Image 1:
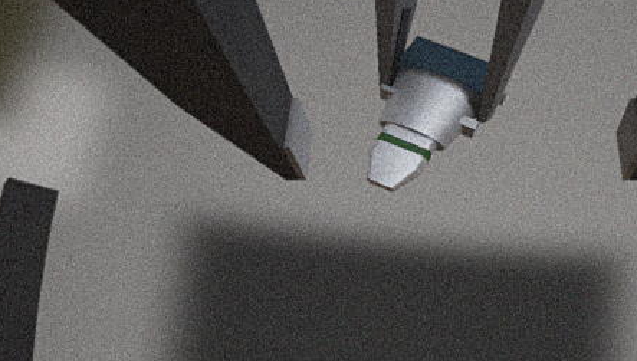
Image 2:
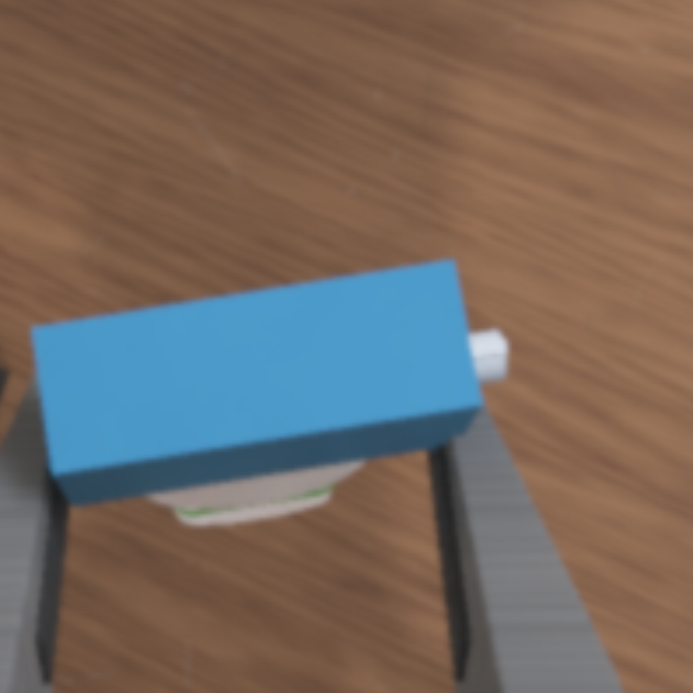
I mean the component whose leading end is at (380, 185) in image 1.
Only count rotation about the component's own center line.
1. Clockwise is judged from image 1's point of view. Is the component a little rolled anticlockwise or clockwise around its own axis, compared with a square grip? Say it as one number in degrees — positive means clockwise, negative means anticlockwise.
9

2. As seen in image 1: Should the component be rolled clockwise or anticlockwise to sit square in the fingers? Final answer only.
anticlockwise

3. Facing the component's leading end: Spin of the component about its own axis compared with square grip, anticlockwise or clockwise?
clockwise

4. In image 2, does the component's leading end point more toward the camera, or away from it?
away

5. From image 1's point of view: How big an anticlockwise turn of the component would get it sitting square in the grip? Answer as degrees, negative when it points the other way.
9
